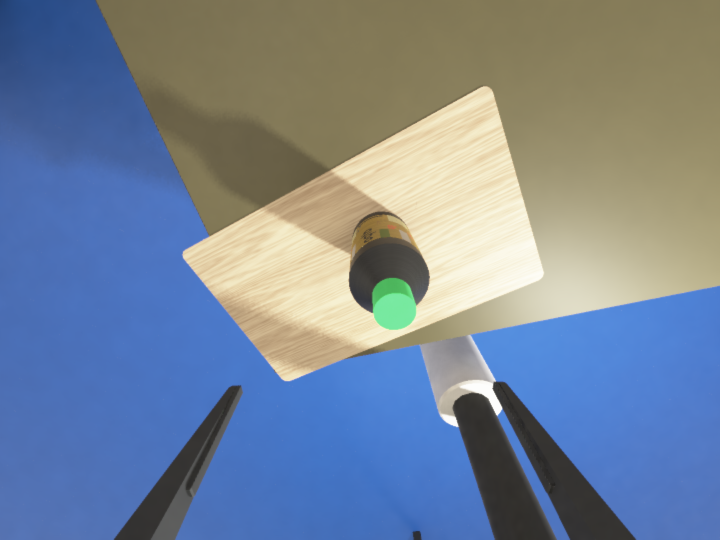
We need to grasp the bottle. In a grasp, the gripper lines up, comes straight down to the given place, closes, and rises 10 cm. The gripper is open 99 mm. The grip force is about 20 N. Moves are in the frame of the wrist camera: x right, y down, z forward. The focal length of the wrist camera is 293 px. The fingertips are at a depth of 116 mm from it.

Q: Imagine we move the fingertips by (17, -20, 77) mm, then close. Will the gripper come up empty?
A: No

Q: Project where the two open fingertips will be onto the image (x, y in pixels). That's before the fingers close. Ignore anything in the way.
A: (314, 310) and (465, 307)

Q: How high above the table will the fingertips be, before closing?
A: 144 mm
